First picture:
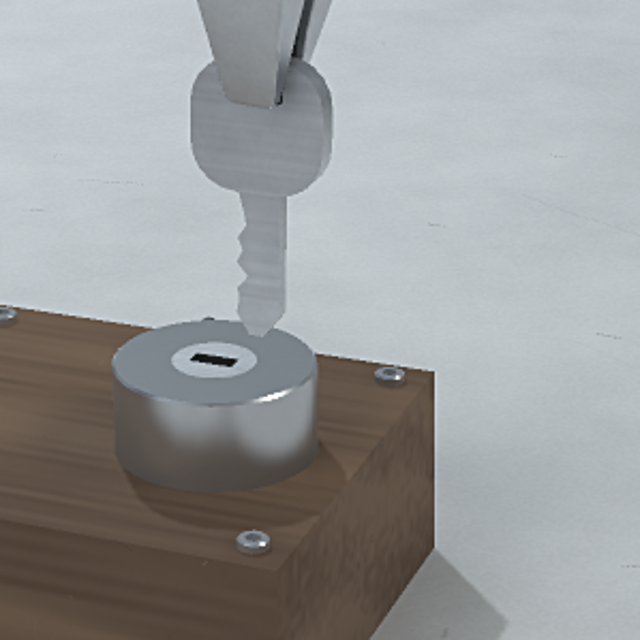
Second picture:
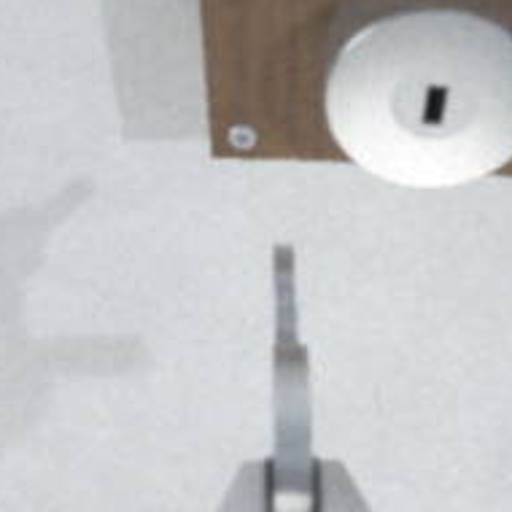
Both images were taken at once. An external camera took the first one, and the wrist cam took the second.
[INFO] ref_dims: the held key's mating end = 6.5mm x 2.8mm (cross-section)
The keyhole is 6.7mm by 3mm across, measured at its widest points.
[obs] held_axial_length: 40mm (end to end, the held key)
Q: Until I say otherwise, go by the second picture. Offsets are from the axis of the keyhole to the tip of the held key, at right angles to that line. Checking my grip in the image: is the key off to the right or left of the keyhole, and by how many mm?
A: Left, 22.3 mm
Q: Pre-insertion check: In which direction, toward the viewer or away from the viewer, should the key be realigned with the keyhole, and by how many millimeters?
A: Toward the viewer, 12.1 mm
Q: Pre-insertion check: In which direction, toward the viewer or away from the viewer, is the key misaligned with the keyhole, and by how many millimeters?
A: Away from the viewer, 12.1 mm
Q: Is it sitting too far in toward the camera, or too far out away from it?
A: Too far out away from it
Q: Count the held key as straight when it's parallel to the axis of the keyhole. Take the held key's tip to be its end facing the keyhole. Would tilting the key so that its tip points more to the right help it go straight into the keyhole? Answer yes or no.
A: yes
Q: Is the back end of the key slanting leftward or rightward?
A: It slants rightward.
